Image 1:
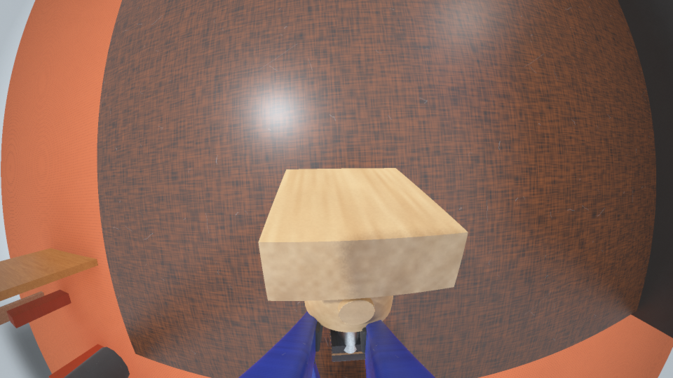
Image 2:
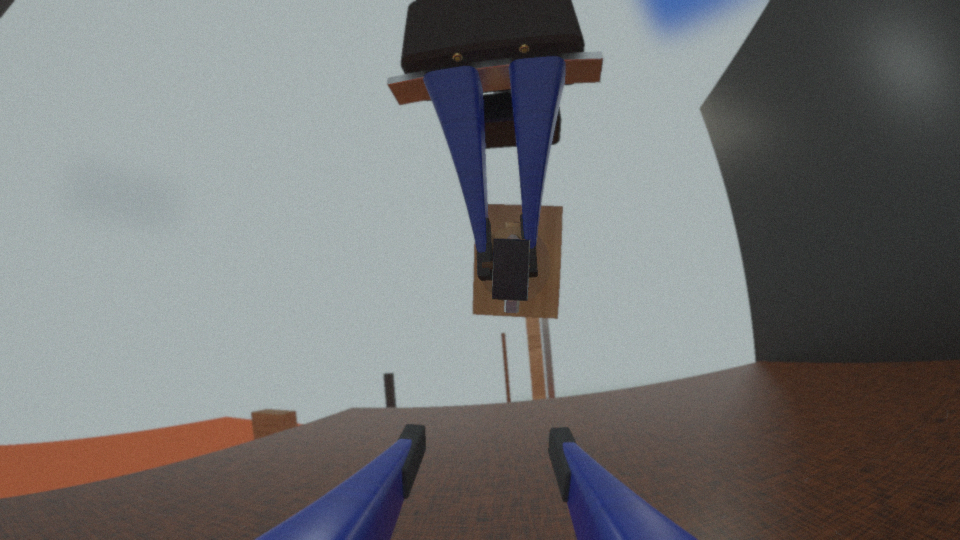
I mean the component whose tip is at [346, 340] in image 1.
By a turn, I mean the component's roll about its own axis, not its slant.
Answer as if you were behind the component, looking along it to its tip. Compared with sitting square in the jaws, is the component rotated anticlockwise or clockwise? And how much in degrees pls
Anticlockwise, 6.5°
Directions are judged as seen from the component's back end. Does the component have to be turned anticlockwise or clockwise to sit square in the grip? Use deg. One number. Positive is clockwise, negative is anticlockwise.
6.5
